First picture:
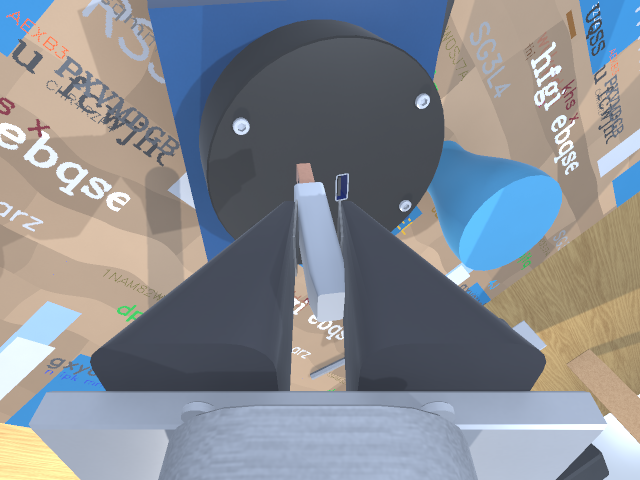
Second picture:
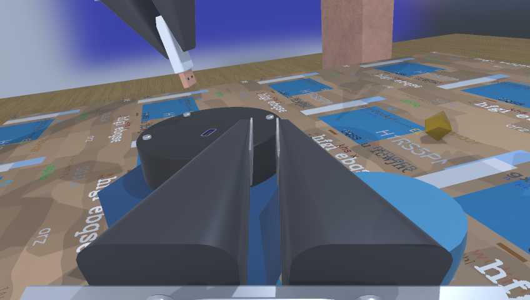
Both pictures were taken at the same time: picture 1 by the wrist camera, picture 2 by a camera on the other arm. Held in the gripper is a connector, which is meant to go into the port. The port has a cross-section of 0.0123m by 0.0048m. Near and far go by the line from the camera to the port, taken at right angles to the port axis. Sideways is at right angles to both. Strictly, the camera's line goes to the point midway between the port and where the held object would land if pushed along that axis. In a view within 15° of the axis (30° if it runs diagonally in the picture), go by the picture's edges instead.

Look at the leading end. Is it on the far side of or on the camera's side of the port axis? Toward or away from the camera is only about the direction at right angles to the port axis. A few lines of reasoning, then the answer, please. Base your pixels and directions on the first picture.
The first picture: leading end at [303, 178], port at [342, 187]
The second picture: leading end at [190, 85], port at [208, 132]
Let g be the gap along the axis, d the offset away from the first picture's camera, and s the offset to the right in the first picture
s ≈ -10.2 mm
In the first picture it looks -10.1 mm out along the axis: 0.63 g + 0.78 d + 0.04 s = -10.1
In the second picture it looks 37.5 mm out along the axis: 0.94 g - 0.33 d - 0.02 s = 37.5
Solving: g = 27.5 mm, d = -34.6 mm
Final answer: camera's side

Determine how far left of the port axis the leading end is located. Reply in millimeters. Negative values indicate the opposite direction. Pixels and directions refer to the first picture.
10.2

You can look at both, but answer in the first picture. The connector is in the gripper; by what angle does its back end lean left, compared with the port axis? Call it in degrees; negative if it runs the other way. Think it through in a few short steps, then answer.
Leading end at [303, 178]
50 mm back along its center line: [329, 298]
If it were straight, that would be at [364, 280]
The difference has a component of 39.6 px left
At about 4.09 px/mm, that's 39.6 / 4.09 = 9.7 mm
Its back end leans asin(9.7 / 50) = 11° that way, so its leading end points right
Final answer: 11

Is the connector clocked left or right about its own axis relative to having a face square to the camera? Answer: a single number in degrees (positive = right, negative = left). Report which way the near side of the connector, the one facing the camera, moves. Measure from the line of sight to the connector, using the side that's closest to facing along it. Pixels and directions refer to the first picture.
10
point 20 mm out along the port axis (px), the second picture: [204, 105]
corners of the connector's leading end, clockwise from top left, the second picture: [184, 88], [192, 83], [196, 82], [188, 87]
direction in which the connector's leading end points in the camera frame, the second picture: [0.28, 0.88, 0.39]
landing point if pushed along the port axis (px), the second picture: [196, 119]
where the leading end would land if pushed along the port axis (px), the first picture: [282, 142]
